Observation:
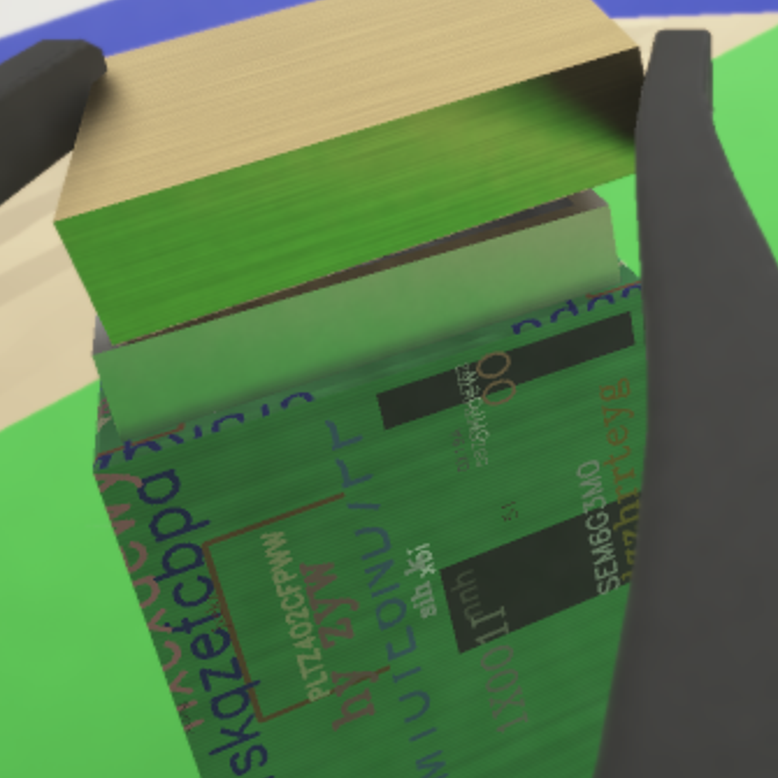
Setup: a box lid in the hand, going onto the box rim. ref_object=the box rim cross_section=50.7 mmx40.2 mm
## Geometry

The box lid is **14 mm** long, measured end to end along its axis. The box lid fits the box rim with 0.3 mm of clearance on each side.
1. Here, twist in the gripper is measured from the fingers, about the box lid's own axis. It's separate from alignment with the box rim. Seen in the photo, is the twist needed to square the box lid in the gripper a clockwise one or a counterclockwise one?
It's a clockwise twist.
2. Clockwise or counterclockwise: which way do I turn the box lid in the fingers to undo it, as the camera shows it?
clockwise
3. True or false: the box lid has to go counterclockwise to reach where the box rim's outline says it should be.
True.
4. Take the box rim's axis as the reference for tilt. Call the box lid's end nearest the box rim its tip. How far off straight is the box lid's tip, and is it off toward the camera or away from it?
6°, away from the camera
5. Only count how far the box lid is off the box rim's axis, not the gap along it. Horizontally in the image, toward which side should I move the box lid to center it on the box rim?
The left.
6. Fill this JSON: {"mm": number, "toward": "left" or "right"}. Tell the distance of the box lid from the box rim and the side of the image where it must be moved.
{"mm": 5, "toward": "left"}
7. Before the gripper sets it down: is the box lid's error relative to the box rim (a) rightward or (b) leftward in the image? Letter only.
a
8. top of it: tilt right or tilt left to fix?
right
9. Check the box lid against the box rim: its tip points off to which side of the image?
Right
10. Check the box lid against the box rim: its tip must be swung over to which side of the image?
Left
